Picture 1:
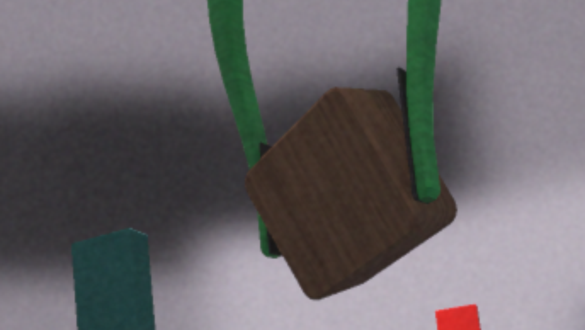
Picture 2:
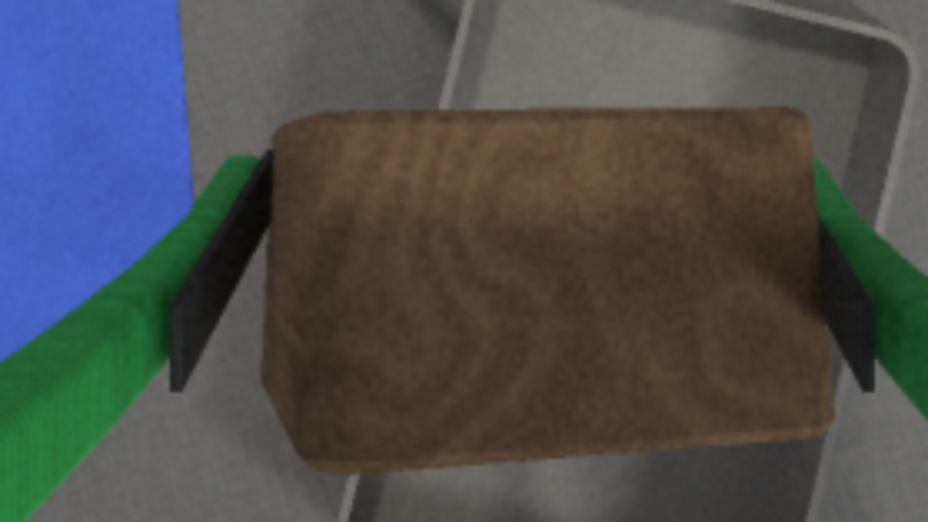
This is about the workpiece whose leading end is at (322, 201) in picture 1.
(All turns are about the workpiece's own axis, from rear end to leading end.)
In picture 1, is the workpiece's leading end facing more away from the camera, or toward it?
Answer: toward
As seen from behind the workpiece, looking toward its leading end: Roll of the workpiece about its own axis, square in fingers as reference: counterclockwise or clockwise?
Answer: clockwise
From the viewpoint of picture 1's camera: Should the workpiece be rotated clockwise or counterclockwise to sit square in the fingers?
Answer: clockwise
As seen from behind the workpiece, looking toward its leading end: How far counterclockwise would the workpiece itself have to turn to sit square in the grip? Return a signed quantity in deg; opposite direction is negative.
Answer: 15
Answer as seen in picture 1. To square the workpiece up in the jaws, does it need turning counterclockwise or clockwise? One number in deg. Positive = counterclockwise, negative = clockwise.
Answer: -15
